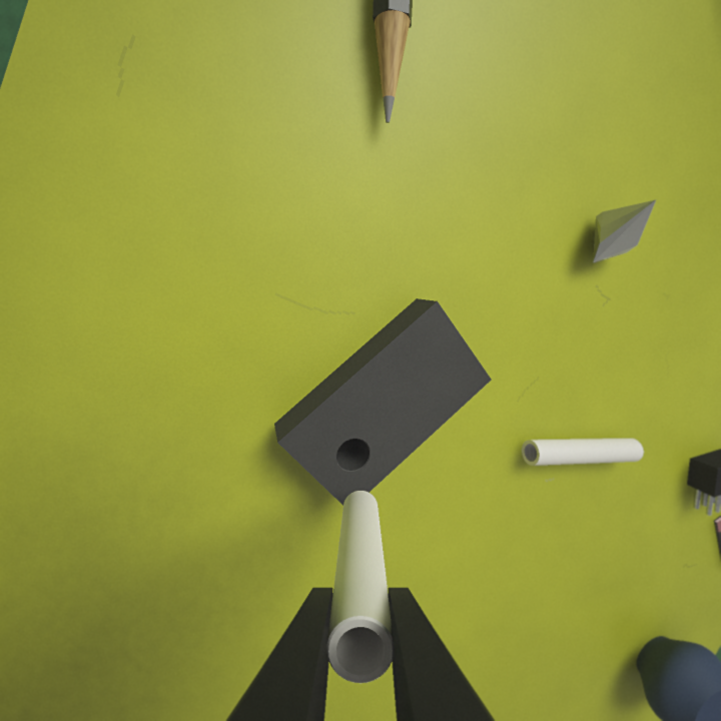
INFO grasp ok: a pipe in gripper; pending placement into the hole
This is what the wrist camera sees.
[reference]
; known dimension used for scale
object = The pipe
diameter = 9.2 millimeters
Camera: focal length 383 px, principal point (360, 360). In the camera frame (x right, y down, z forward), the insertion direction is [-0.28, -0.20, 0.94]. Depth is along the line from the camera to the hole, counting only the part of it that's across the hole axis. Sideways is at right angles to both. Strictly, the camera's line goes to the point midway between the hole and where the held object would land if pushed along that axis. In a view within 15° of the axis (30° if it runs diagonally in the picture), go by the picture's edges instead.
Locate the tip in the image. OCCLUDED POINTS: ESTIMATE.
(360, 507)
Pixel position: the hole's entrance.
(353, 455)
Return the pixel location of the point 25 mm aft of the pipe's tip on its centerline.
(360, 555)
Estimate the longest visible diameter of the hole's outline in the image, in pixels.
35
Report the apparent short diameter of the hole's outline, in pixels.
30
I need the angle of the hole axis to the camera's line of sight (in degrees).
29.9
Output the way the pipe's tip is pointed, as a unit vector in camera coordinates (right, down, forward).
[0.00, 0.00, 1.00]
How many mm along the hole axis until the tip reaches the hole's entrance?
10.8 mm
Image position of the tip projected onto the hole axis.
(364, 473)
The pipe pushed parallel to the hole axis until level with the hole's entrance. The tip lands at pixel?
(350, 486)
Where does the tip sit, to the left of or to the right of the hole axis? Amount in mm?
5.1 mm left
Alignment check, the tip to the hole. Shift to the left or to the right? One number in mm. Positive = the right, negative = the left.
+5.1
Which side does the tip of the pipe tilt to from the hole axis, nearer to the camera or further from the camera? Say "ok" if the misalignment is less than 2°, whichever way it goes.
Further
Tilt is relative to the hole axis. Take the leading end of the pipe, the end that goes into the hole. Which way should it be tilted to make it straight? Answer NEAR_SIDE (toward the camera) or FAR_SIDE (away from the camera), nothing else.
NEAR_SIDE
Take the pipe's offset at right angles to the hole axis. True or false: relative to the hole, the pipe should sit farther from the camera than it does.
False
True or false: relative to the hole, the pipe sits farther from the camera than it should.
True
